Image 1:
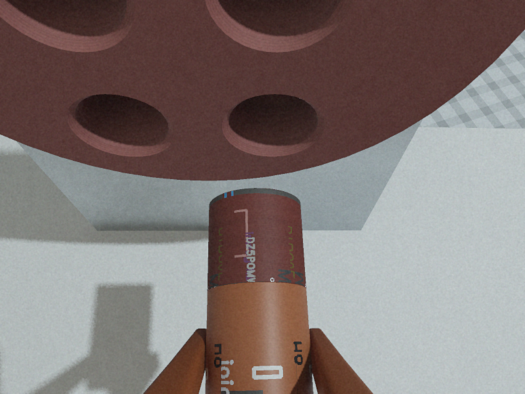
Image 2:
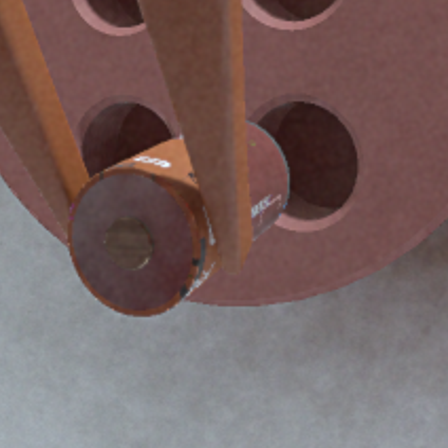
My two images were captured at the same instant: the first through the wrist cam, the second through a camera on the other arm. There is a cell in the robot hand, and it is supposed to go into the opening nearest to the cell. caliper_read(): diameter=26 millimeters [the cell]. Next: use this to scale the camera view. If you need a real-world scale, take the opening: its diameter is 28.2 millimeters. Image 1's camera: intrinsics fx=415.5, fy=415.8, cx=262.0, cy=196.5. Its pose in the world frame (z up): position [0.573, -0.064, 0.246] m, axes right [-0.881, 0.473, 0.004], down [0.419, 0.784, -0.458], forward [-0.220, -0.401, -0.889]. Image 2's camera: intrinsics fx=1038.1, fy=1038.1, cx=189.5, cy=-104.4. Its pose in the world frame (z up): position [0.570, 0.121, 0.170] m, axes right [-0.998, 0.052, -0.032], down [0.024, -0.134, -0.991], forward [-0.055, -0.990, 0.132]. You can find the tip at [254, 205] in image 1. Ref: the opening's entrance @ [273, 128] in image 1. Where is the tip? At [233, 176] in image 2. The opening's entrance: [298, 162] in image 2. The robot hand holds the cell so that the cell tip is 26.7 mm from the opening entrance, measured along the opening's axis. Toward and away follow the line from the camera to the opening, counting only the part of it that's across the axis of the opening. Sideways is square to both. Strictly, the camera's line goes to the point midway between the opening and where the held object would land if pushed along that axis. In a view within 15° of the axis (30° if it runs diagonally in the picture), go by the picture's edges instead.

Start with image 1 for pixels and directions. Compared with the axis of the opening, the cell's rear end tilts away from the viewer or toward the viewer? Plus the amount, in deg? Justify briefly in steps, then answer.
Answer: If it were straight, the cell would be seen about 64° from end-on
It's seen about 69° from end-on
Its rear end leans 69 - 64 = 5° away from the viewer, so its tip points toward the viewer
=> 5° away

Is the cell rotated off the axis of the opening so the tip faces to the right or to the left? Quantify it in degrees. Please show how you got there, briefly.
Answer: Tip at [254, 205]
30 mm back along its center line: [257, 313]
If it were straight, that would be at [254, 312]
The difference has a component of 2.9 px to the right
At about 3.93 px/mm, that's 2.9 / 3.93 = 0.7 mm
Its rear end leans asin(0.7 / 30) = 1° that way, so its tip points to the left
=> 1° left
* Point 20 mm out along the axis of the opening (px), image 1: [274, 184]
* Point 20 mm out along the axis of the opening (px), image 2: [268, 173]
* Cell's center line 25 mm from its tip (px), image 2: [188, 205]
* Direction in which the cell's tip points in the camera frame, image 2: [0.40, 0.02, 0.92]
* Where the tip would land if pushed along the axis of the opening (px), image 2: [276, 161]
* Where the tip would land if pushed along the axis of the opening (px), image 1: [255, 128]

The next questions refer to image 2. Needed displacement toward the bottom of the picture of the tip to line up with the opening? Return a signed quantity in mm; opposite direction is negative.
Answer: +1.9
